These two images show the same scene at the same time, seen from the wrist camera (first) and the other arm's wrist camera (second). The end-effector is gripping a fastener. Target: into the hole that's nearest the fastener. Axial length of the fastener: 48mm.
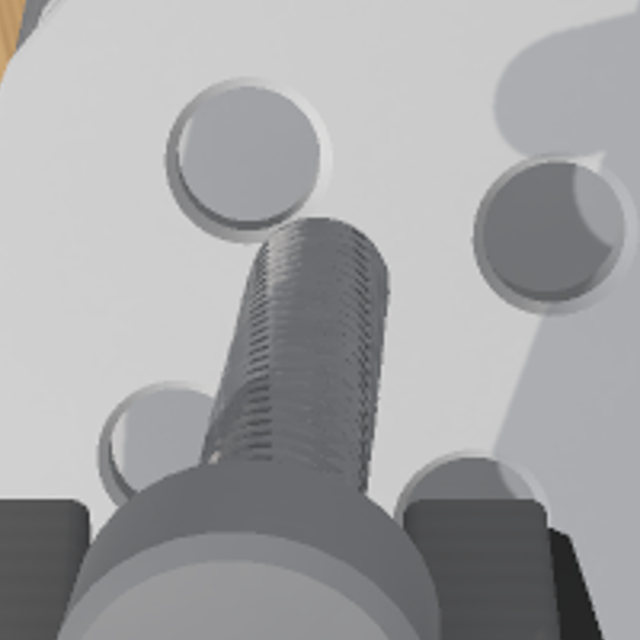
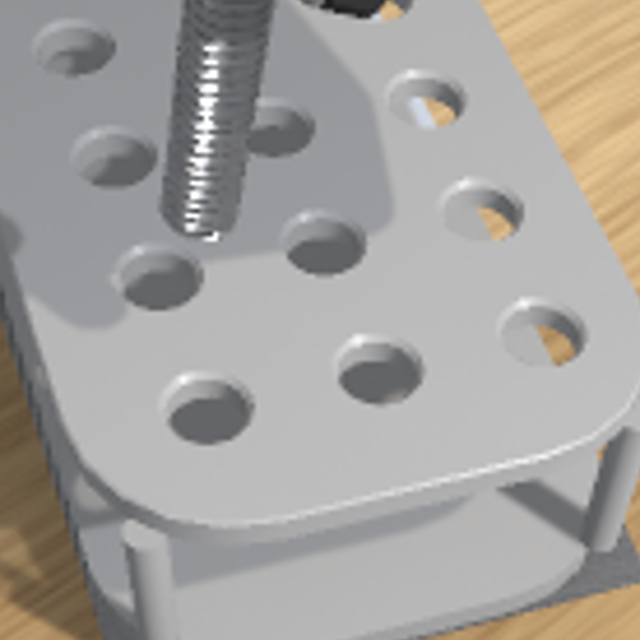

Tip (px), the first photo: [319, 281]
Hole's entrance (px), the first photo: [248, 161]
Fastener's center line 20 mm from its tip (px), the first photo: [292, 426]
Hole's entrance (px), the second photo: [206, 406]
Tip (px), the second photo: [198, 214]
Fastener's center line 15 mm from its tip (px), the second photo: [216, 88]
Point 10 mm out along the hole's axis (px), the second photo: [202, 343]
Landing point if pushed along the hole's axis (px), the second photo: [208, 374]
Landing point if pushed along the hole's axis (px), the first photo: [309, 200]
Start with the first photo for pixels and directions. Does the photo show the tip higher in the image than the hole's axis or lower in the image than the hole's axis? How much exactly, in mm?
2.5 mm lower
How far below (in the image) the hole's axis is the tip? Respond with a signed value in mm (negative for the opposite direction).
+2.5
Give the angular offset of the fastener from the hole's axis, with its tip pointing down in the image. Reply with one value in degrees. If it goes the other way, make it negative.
-7.6
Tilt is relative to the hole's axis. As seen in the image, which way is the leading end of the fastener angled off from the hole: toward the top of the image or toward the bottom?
top
